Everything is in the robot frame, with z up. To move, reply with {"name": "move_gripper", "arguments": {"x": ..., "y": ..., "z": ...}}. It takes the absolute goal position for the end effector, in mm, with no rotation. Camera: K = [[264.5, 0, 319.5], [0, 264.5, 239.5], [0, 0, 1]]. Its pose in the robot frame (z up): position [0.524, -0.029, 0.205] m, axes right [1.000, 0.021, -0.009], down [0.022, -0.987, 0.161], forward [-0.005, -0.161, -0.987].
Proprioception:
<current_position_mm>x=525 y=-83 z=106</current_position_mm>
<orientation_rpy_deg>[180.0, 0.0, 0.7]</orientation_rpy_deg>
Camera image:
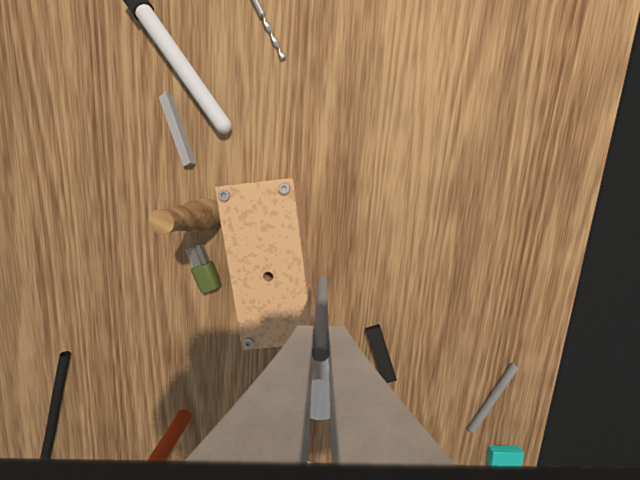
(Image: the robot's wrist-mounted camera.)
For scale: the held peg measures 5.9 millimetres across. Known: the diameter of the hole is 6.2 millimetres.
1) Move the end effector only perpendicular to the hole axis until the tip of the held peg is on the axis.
{"name": "move_gripper", "arguments": {"x": 492, "y": -83, "z": 106}}
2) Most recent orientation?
[180.0, 0.0, 0.7]
